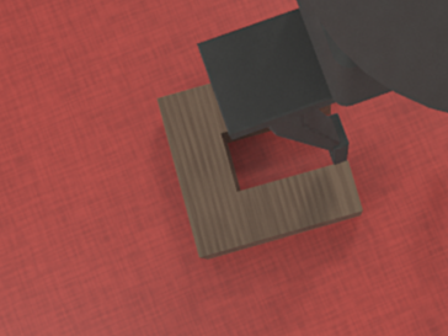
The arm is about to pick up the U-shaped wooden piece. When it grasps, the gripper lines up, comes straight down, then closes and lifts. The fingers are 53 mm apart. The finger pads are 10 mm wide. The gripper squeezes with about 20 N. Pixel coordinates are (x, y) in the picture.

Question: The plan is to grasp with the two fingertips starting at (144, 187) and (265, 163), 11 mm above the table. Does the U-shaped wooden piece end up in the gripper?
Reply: Yes.
